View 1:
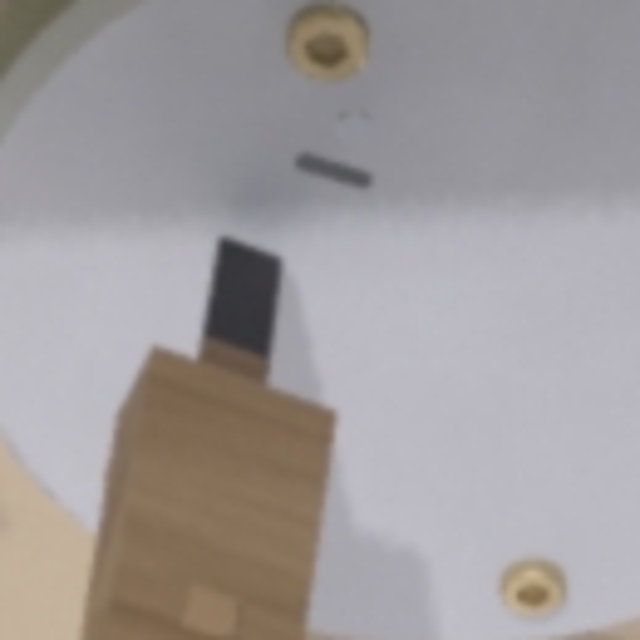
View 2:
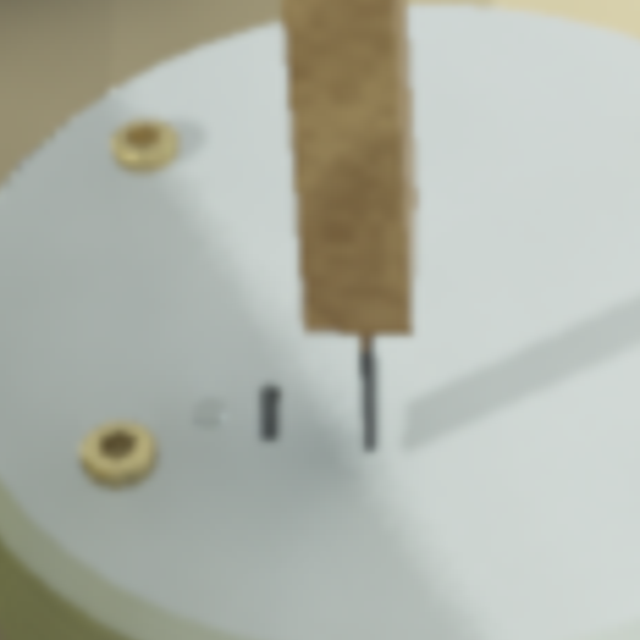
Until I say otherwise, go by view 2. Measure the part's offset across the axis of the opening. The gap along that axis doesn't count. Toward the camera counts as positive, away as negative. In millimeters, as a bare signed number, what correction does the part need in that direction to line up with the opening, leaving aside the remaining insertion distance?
-3
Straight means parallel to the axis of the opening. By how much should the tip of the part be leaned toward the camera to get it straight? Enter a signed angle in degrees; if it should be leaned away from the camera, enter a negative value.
2°
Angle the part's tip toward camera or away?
toward
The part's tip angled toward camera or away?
away
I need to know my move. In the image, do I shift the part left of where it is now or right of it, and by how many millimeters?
Left of it, 6 mm
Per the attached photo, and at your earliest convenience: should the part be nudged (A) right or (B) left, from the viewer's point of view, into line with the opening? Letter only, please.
B
